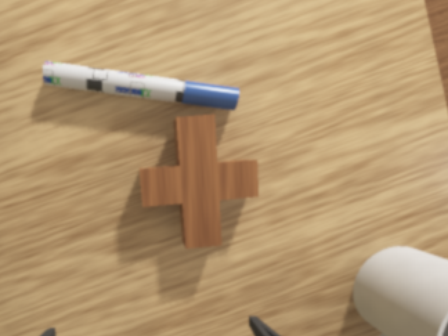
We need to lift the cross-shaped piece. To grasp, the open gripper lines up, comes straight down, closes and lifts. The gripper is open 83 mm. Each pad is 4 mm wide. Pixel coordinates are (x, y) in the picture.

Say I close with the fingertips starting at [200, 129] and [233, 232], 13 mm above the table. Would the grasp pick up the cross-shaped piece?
No.
